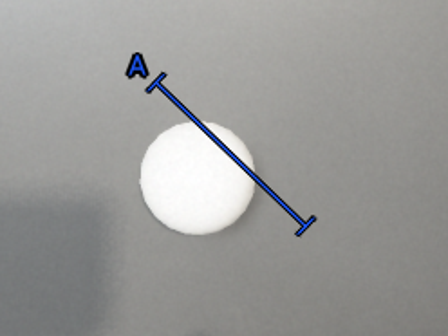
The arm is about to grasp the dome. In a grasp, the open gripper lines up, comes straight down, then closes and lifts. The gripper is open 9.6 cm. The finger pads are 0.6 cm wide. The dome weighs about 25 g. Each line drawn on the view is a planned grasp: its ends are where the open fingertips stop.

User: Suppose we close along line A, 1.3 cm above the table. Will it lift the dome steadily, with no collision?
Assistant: No
